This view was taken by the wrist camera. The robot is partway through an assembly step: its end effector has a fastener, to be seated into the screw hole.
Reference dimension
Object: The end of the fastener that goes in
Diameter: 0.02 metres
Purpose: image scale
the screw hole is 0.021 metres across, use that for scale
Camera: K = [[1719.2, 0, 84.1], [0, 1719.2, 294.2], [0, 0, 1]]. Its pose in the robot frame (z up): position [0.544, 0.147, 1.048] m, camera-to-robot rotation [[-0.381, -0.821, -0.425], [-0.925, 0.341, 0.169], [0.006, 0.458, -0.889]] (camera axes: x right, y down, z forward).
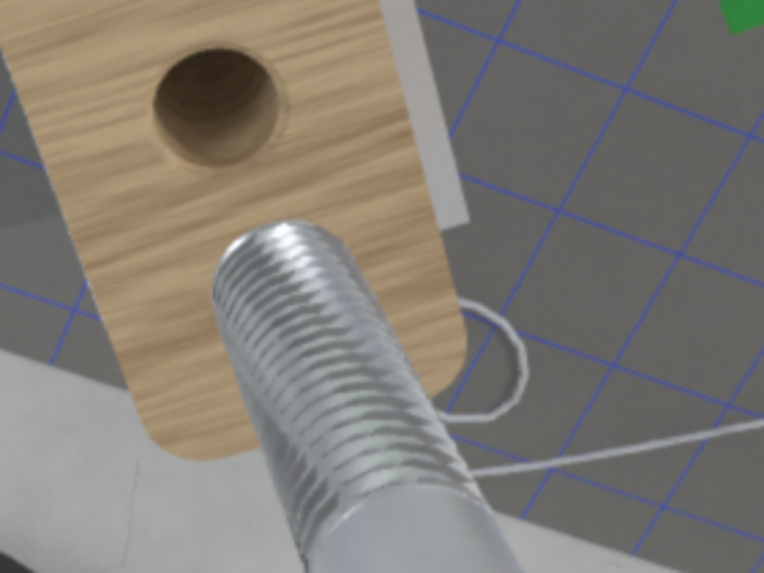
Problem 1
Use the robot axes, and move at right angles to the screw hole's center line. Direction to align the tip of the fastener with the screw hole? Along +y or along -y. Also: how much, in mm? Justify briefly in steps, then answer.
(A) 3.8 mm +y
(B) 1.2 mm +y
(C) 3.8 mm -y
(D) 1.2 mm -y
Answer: Move right ≈ -3.9 mm, along [-0.15, -0.99, 0.00]
Move farther from the camera ≈ -0.6 mm, along [-0.99, 0.15, 0.00]
y: -3.9 × -0.99 + -0.6 × 0.15 = 3.8 mm
Final answer: A

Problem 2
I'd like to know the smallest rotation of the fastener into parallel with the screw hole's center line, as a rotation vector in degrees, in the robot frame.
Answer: [-5, 1, 0]

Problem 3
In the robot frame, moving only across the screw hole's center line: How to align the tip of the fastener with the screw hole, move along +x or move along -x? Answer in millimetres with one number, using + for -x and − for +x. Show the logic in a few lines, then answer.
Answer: Move right ≈ -3.9 mm, along [-0.15, -0.99, 0.00]
Move farther from the camera ≈ -0.6 mm, along [-0.99, 0.15, 0.00]
x: -3.9 × -0.15 + -0.6 × -0.99 = 1.2 mm
Final answer: -1.2

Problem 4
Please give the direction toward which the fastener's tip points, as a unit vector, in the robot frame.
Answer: [0.02, 0.08, -1.00]

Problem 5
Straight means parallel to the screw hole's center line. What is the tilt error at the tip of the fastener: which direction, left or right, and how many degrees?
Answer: Left, 5°

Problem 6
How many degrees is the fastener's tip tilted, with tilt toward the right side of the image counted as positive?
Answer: -5°

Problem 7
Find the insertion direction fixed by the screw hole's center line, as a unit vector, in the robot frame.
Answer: [0.00, 0.00, -1.00]
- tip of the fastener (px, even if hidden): (282, 284)
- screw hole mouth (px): (216, 112)
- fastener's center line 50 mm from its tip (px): (374, 491)
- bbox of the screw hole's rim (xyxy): [153, 51, 280, 170]
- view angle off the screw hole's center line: 22°
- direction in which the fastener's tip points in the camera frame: [-0.09, -0.44, 0.89]
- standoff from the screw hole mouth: 63.3 mm
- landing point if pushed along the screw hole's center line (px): (240, 110)
